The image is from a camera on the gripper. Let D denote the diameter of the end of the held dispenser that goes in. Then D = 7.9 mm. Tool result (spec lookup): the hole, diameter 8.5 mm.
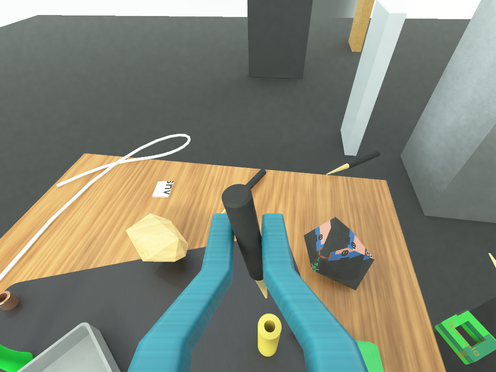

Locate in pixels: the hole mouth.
(269, 326)
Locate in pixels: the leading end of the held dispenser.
(266, 297)
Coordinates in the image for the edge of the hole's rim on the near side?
(269, 332)
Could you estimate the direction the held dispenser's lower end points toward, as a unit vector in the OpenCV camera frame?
[0.15, 0.65, 0.74]
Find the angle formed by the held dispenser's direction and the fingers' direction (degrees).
90°
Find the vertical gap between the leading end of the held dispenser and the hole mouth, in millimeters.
42.9 mm
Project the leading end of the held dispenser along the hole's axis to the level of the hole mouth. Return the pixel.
(264, 318)
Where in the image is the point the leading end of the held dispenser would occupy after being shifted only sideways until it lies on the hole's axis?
(272, 305)
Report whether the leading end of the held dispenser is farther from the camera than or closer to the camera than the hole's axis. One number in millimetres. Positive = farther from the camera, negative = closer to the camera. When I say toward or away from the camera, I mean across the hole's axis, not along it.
+4.8
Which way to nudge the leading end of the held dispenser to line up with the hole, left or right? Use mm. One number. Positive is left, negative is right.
-4.2
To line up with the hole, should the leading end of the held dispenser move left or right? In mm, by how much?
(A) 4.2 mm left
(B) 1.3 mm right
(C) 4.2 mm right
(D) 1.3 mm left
C
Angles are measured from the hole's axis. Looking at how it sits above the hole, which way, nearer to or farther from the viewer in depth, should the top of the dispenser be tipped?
Away from the viewer
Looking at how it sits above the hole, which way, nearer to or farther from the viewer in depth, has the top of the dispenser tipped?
Toward the viewer
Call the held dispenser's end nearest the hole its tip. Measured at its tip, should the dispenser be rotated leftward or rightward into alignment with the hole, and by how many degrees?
Leftward, 7°
